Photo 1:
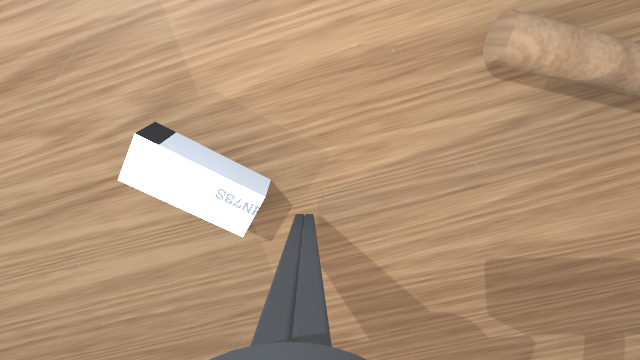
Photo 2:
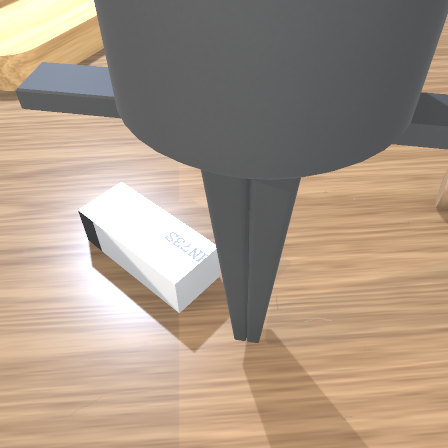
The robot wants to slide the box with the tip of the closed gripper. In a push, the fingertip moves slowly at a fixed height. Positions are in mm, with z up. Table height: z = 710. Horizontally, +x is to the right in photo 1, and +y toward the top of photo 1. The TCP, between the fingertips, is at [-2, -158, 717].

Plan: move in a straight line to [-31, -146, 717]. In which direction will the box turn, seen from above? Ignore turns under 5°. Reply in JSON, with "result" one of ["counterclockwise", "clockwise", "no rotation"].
{"result": "no rotation"}
